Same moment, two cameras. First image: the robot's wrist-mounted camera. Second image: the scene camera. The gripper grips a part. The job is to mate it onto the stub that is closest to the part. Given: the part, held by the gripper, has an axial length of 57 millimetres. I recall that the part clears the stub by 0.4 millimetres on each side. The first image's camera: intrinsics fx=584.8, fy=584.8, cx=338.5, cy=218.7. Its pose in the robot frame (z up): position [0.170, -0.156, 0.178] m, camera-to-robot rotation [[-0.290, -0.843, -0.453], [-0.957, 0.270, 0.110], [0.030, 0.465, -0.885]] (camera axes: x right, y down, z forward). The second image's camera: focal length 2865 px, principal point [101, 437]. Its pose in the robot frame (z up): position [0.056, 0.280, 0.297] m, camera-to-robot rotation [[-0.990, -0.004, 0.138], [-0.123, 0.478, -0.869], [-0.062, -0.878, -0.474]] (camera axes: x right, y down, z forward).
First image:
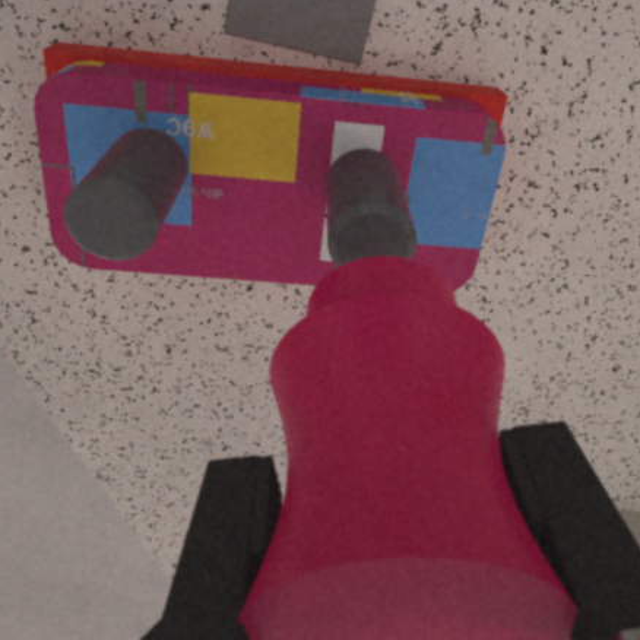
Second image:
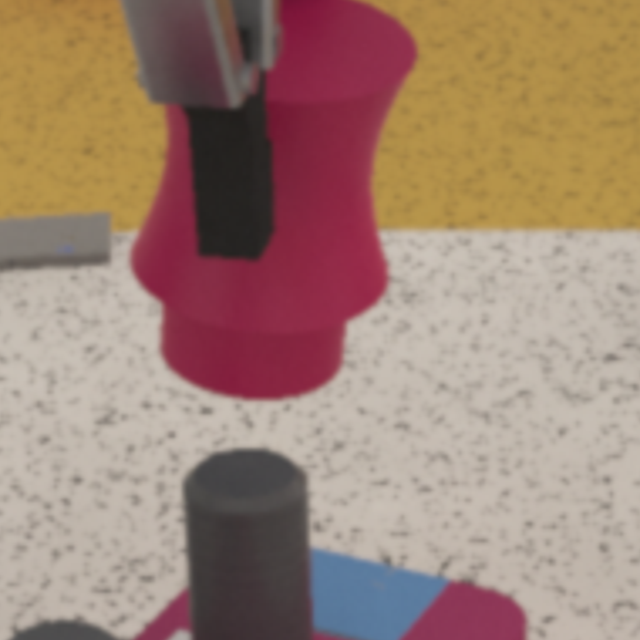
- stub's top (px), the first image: [372, 246]
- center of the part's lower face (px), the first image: [381, 313]
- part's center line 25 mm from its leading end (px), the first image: [389, 417]
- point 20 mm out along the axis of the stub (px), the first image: [380, 294]
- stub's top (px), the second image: [244, 472]
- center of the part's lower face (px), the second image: [251, 352]
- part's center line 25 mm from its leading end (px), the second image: [263, 221]
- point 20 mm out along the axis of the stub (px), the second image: [240, 368]
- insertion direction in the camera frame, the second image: [0.06, 0.88, 0.47]
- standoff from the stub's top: 23.4 mm
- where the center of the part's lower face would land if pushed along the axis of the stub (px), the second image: [256, 474]
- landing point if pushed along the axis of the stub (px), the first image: [372, 254]
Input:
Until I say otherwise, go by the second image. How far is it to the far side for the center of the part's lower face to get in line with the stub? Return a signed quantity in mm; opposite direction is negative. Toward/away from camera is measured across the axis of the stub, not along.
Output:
0.9
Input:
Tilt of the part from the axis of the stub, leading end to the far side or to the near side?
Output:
far side
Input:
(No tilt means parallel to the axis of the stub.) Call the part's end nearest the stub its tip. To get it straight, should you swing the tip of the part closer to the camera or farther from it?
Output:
closer
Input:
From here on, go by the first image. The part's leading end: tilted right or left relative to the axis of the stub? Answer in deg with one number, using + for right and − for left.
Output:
3
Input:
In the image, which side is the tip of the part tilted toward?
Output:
Right
